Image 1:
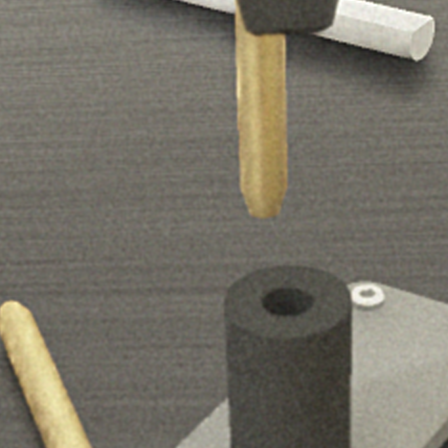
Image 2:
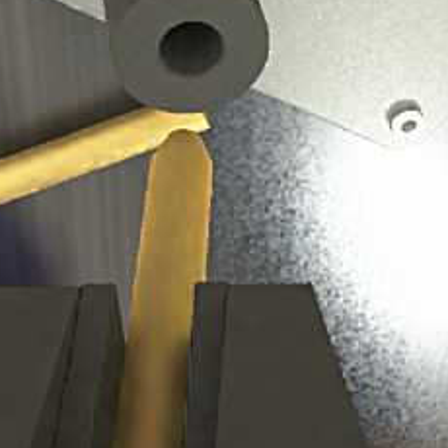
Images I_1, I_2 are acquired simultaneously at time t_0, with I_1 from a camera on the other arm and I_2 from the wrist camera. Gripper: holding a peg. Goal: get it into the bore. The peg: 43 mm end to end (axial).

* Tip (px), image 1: [264, 212]
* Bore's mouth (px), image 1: [287, 300]
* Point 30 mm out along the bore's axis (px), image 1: [283, 71]
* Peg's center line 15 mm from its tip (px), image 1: [261, 87]
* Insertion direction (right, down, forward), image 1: [0.10, 0.79, 0.61]
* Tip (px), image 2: [183, 143]
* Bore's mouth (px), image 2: [191, 50]
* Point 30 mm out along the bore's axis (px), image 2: [246, 272]
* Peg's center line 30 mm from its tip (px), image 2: [156, 417]
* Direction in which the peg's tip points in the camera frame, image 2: [-0.03, -0.65, 0.76]
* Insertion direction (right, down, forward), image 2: [-0.22, -0.64, 0.74]
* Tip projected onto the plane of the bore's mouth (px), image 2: [168, 73]
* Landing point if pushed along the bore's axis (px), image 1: [266, 290]
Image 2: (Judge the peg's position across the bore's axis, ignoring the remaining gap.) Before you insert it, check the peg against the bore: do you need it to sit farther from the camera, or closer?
Closer
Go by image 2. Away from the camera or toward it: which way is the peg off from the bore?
away
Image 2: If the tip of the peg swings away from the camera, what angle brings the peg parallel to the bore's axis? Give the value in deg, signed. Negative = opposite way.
-2
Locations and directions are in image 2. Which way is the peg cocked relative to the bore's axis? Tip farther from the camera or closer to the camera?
Farther
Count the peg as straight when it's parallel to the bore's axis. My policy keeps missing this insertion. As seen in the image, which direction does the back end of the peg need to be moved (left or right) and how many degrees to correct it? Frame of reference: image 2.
Right, 11 degrees
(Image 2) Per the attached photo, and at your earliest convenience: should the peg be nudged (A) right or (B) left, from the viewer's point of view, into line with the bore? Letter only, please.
A
